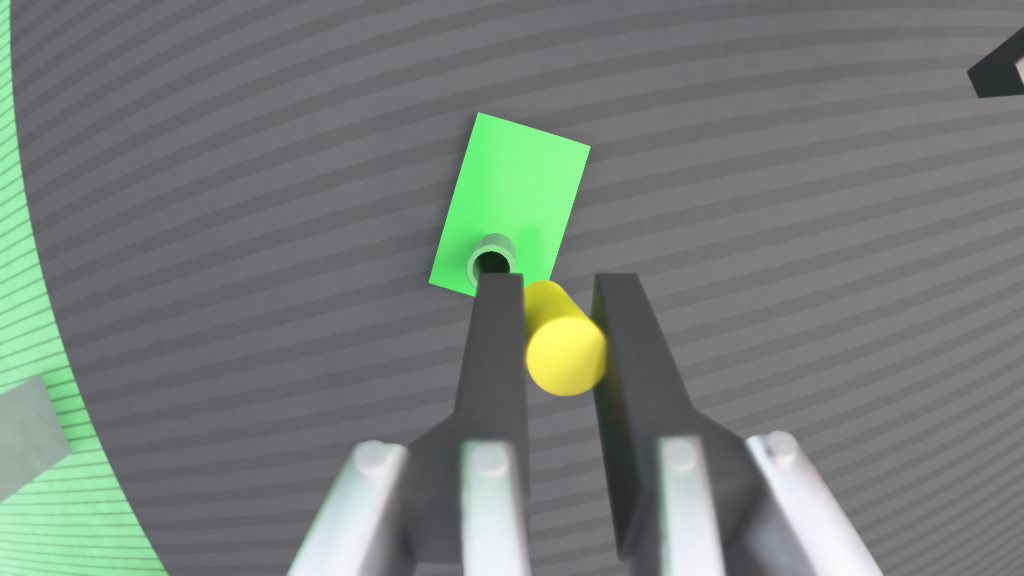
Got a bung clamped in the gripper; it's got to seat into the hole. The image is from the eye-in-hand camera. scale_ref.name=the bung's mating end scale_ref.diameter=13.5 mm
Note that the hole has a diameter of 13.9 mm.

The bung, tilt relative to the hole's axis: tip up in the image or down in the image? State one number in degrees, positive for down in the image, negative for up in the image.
0
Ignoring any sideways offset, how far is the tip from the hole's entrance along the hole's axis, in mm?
Unclear from nearly end-on: about 55 to 76 mm. A side view would help.
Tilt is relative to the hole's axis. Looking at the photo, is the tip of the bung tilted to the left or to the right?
To the left.
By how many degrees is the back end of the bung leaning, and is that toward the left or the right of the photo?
3°, toward the right.
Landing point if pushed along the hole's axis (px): (533, 268)
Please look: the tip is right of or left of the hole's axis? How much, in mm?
Right, 15.4 mm
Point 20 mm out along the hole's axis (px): (488, 279)
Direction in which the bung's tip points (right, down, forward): [-0.04, -0.18, 0.98]
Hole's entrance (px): (491, 270)
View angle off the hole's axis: 9°
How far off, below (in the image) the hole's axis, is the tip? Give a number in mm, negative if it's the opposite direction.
-0.5
